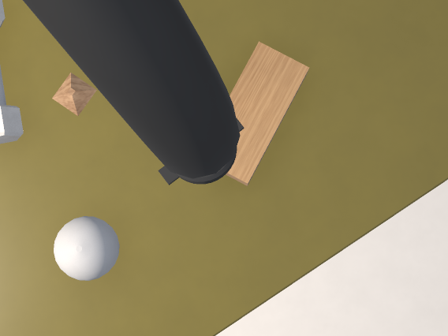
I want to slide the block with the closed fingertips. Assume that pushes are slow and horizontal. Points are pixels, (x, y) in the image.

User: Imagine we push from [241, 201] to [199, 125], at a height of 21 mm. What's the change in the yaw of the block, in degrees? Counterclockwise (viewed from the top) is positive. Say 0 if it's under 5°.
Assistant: -28
